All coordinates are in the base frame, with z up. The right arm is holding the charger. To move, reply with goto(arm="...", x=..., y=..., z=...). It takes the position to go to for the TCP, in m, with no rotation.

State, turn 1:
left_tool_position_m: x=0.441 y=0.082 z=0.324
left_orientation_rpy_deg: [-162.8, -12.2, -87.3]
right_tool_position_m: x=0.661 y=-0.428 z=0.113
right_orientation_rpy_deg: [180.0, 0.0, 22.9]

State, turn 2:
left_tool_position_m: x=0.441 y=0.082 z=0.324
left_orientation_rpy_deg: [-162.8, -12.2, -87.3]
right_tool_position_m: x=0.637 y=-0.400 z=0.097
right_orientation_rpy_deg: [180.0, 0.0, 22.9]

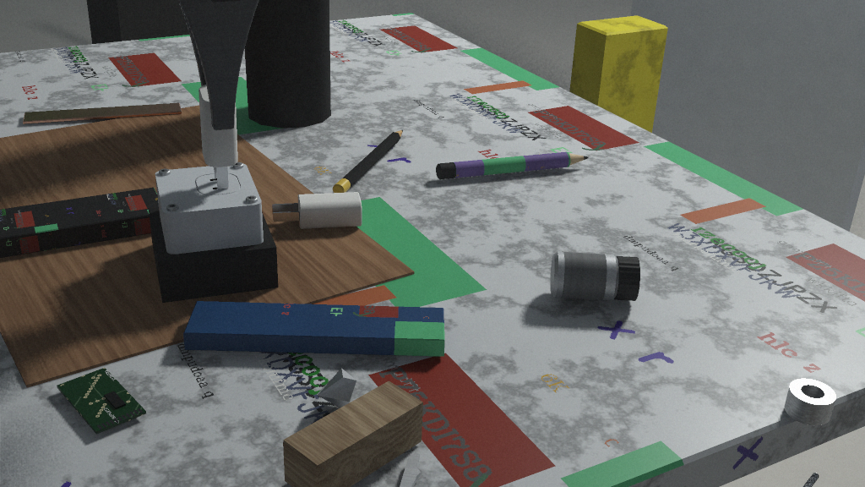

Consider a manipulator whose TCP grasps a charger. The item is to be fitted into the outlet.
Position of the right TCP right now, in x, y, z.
x=0.637 y=-0.400 z=0.097

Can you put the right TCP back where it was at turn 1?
goto(arm="right", x=0.661, y=-0.428, z=0.113)
